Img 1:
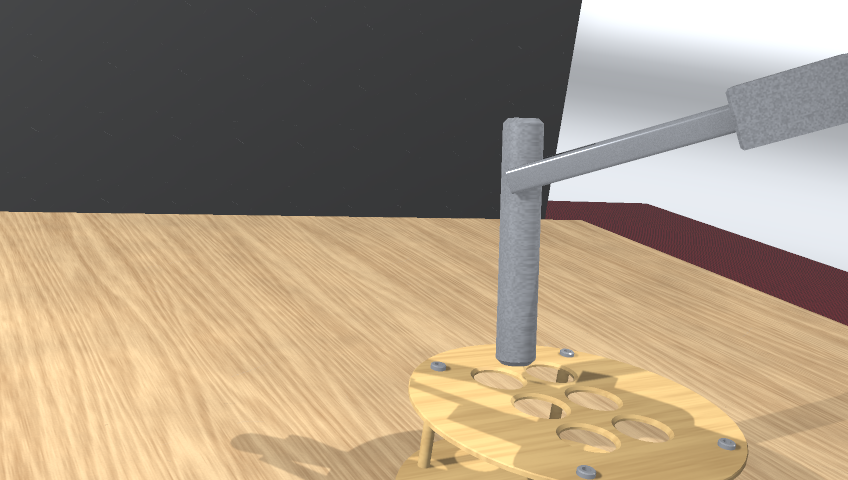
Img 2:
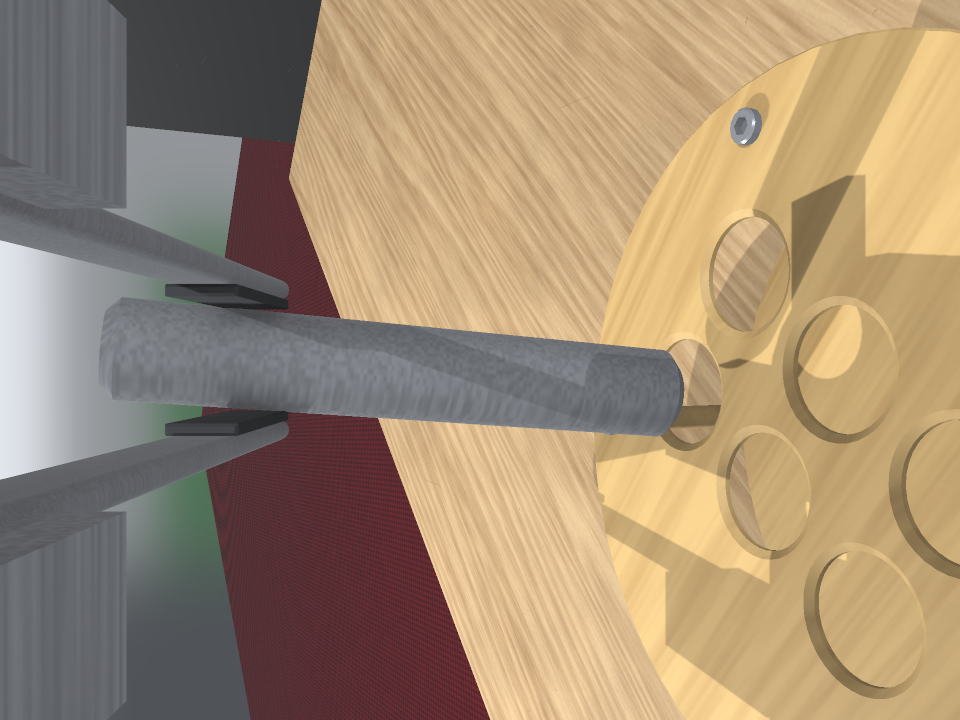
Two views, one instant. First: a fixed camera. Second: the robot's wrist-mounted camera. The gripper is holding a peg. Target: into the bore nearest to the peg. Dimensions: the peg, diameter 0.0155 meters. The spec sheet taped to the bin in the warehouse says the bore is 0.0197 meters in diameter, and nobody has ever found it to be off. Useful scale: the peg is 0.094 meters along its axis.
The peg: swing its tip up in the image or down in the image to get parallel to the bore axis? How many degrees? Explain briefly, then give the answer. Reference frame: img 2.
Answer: Tip at (667, 393)
50 mm back along its center line: (393, 371)
If it were straight, that would be at (406, 399)
The difference has a component of 29.5 px up in the image
At about 6.3 px/mm, that's 29.5 / 6.3 = 4.7 mm
Its back end leans asin(4.7 / 50) = 5° that way, so its tip points down in the image
Final answer: 5 degrees up
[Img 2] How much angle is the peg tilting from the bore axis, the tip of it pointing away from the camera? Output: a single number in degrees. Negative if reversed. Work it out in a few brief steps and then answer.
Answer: If it were straight, the peg would be seen about 53° from end-on
It's seen about 61° from end-on
Its back end leans 61 - 53 = 8° farther from the camera, so its tip points closer to the camera
Final answer: -8
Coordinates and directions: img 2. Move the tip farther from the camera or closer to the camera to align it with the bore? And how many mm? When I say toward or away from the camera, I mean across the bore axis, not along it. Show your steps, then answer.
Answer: Img 2: tip at (667, 393), bore at (682, 391)
Img 1: tip at (515, 363), bore at (498, 377)
Let g be the gap along the axis, d the offset away from img 2's camera, and s the offset downward in img 2
s ≈ 0.4 mm
In img 2 it looks 2.6 mm out along the axis: 0.78 g + 0.62 d = 2.6
In img 1 it looks 5.3 mm across the axis (right is positive): -0.99 d - 0.16 s = 5.3
Solving: g = 7.6 mm, d = -5.4 mm
Final answer: 5.4 mm farther
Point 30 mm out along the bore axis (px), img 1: (511, 305)
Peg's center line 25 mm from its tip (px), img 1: (517, 299)
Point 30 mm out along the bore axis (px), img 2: (543, 394)
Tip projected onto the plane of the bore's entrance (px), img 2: (701, 393)
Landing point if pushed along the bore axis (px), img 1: (512, 381)
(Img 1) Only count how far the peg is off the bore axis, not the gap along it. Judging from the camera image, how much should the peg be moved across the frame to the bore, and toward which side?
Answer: 5.4 mm toward the left
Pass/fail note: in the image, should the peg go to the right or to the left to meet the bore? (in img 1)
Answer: To the left
